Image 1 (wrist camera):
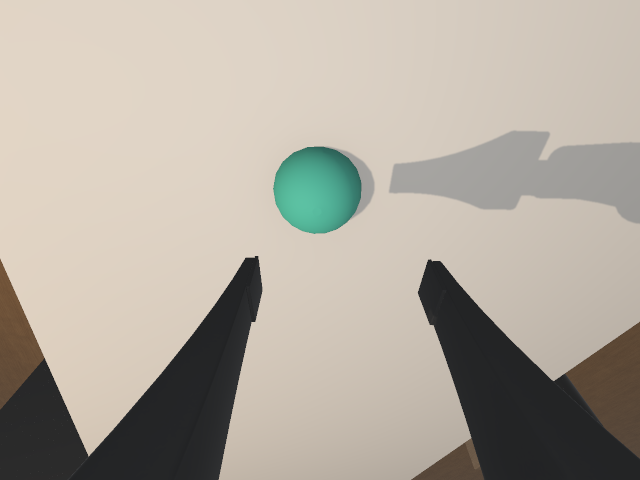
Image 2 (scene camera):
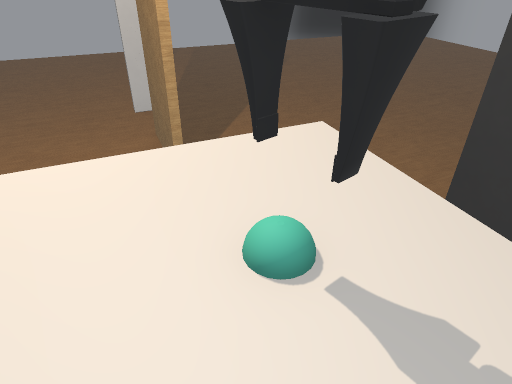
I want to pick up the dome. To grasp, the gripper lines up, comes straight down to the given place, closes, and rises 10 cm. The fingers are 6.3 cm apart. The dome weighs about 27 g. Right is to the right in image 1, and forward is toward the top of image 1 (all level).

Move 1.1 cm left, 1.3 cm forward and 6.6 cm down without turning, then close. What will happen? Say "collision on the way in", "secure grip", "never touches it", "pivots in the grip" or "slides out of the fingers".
slides out of the fingers
